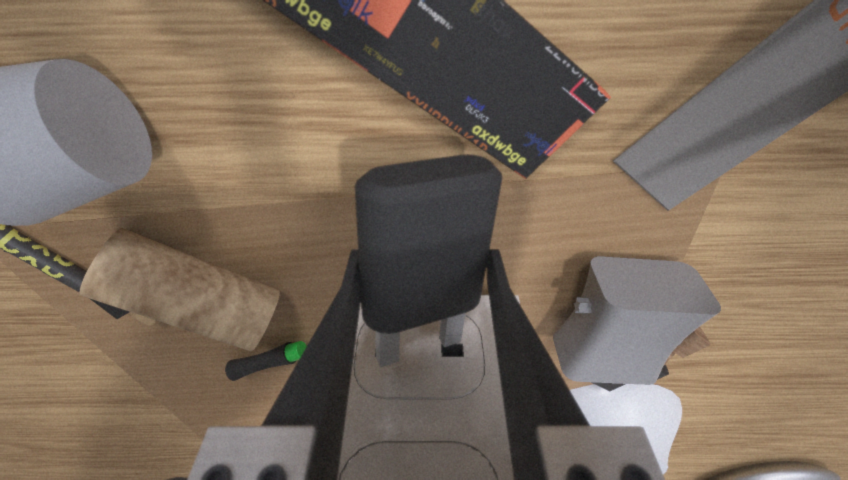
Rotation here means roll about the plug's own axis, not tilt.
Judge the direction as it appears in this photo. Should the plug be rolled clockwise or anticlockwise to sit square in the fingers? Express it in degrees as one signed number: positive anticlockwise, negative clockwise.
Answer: -23
